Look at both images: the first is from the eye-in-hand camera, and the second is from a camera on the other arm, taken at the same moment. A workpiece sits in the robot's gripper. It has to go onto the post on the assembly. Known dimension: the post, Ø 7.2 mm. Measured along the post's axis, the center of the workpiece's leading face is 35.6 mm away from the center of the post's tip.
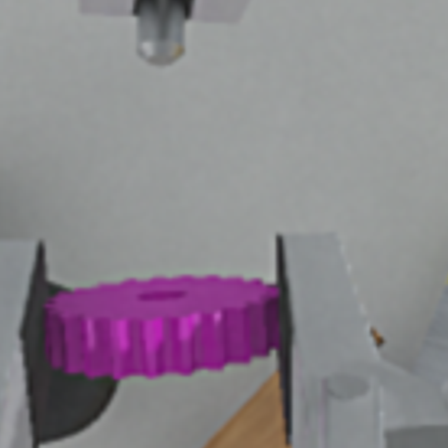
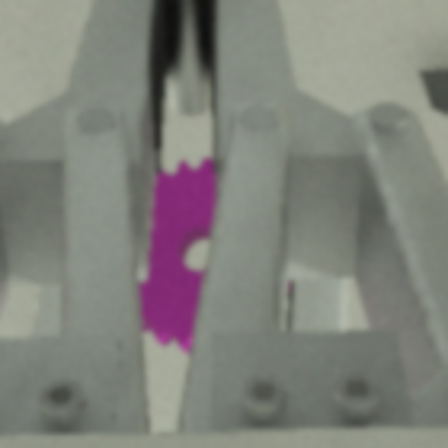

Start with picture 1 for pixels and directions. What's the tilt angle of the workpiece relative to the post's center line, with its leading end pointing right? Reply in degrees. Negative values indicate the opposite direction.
-4
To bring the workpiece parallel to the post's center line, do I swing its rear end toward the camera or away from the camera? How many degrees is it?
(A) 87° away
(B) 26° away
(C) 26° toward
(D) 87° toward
C
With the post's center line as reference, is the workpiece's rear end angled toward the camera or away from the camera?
Away
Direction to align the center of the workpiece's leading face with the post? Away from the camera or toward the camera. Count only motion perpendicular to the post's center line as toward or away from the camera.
Toward
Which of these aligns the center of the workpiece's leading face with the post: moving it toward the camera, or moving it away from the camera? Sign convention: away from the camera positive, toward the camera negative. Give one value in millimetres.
-2.0
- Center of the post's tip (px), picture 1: (161, 60)
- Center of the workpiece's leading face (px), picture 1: (161, 295)
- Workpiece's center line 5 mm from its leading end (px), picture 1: (164, 329)
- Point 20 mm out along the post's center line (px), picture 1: (161, 187)
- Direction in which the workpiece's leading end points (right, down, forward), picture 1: [-0.06, -0.98, -0.19]
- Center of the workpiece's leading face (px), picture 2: (200, 248)
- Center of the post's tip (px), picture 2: (192, 107)
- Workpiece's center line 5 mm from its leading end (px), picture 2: (204, 256)
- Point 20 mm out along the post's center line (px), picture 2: (196, 195)
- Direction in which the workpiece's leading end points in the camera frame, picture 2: [-0.11, -0.43, -0.90]
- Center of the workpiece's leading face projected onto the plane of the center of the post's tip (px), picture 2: (194, 98)
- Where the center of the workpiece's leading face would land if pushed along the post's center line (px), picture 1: (161, 65)
